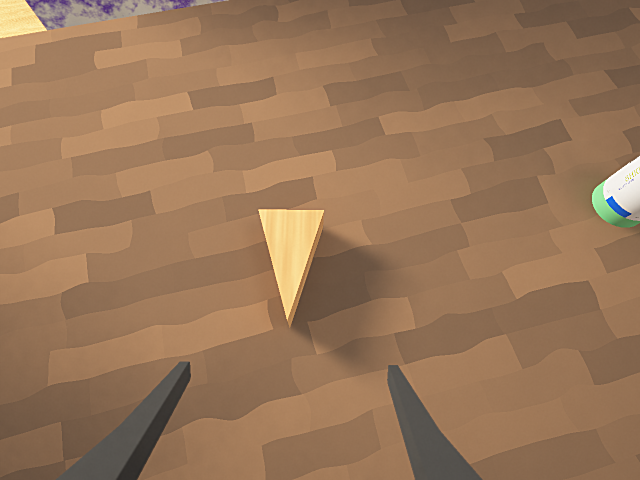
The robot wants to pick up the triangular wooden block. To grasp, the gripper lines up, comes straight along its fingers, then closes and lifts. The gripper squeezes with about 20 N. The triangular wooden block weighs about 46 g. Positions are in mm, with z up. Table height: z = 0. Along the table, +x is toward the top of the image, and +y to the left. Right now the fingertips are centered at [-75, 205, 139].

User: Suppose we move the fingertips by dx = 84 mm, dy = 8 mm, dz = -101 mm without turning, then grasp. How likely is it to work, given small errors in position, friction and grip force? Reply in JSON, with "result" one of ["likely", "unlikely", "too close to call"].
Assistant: {"result": "unlikely"}

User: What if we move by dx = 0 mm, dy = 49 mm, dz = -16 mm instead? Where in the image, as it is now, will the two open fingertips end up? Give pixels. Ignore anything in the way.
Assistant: [91, 371] and [274, 374]

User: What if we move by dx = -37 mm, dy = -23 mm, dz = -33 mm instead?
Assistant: [250, 457] and [428, 459]

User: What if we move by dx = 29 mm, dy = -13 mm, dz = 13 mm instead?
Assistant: [220, 294] and [418, 298]

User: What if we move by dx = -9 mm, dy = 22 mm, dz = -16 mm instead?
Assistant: [149, 391] and [334, 394]

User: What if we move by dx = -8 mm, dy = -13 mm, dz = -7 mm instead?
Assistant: [223, 390] and [416, 393]

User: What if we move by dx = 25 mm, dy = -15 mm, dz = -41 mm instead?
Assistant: [246, 325] and [399, 328]

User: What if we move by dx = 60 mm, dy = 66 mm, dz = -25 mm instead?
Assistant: [92, 253] and [248, 256]
